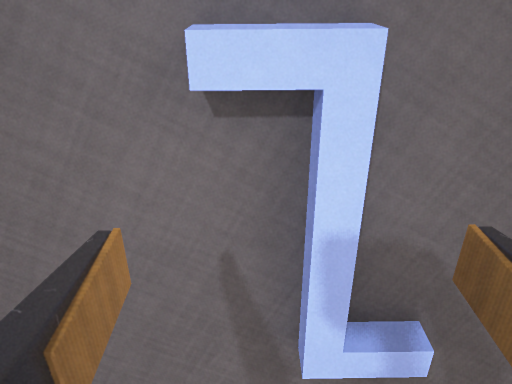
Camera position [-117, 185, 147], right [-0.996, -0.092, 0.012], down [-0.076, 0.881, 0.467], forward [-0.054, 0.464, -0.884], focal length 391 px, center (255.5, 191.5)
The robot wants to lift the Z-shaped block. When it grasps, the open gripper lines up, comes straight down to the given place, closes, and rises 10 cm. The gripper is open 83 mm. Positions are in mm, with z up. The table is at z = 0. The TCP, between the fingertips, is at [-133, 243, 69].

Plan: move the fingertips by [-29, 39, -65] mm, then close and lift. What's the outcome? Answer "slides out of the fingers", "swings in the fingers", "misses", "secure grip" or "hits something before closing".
secure grip

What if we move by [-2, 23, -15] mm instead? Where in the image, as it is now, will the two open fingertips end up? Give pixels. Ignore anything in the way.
[152, 286] and [419, 282]

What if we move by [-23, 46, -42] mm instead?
[220, 287] and [426, 285]

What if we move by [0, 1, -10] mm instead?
[137, 235] and [440, 232]

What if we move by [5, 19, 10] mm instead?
[97, 342] and [432, 337]

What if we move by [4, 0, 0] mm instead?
[110, 255] and [443, 251]

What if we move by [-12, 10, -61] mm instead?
[200, 185] and [407, 183]

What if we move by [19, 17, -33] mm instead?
[101, 233] and [345, 230]
